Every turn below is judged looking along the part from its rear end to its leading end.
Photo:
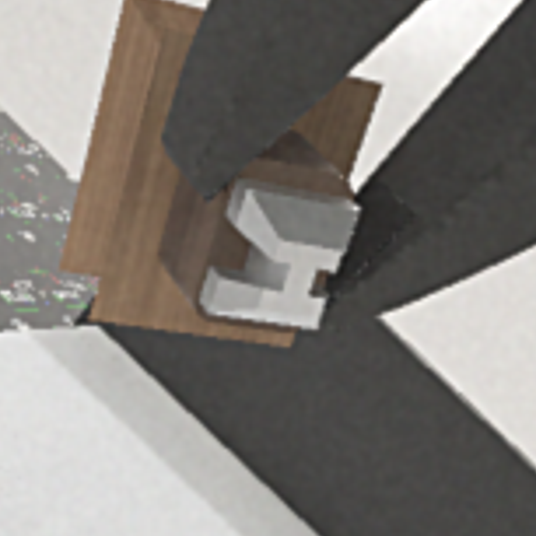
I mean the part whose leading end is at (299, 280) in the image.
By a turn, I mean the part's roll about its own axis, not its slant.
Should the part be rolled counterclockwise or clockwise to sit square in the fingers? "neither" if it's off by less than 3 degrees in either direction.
counterclockwise
